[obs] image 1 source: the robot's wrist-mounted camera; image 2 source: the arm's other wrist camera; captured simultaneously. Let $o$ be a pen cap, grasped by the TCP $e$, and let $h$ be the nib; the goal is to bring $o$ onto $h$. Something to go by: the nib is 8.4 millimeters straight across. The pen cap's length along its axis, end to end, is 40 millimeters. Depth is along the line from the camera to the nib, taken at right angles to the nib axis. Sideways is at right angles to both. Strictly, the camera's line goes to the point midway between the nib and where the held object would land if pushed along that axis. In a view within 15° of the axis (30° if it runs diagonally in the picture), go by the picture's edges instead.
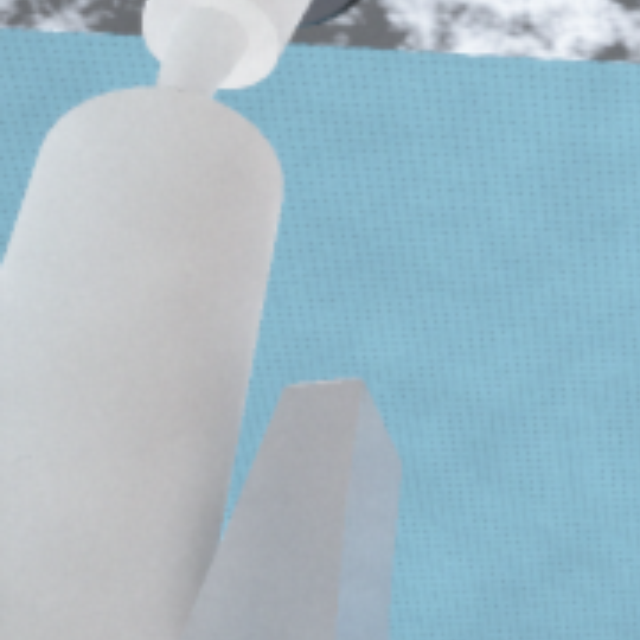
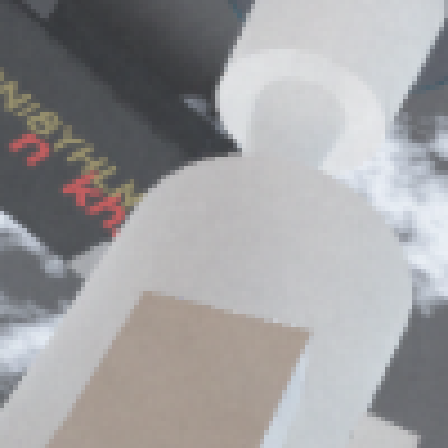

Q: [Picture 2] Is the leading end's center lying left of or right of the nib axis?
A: right
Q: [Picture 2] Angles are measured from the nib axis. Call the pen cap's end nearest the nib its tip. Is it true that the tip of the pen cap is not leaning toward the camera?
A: Yes
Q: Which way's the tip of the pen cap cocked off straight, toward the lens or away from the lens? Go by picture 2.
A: Away
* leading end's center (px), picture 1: (163, 177)
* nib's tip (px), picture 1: (174, 105)
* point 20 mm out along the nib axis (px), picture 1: (41, 363)
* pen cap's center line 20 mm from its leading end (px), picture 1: (96, 435)
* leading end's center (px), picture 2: (270, 272)
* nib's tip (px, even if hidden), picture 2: (259, 202)
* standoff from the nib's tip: 4 mm
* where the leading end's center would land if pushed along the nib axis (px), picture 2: (298, 211)
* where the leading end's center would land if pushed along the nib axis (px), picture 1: (187, 129)
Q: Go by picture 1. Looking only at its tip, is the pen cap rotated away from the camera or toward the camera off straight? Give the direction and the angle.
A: Away from the camera, 7.2°
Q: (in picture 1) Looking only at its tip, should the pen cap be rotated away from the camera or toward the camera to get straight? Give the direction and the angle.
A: Toward the camera, 7.2°
